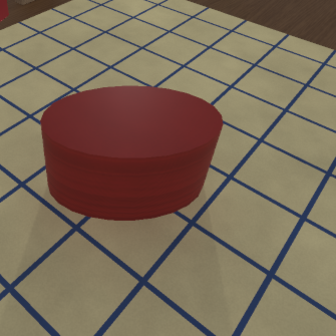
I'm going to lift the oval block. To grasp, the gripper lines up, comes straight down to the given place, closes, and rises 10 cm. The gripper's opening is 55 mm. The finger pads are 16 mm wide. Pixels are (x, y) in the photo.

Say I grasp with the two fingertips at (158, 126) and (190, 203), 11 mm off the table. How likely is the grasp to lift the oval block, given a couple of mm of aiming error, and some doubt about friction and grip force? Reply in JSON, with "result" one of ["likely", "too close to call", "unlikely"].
{"result": "likely"}
